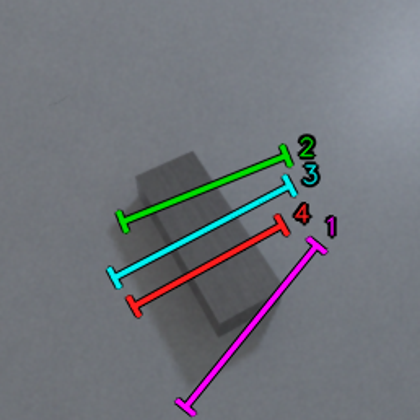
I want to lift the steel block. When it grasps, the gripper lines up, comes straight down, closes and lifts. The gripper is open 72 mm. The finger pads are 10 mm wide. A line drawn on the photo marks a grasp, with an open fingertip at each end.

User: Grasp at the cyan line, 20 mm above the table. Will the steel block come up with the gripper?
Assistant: No
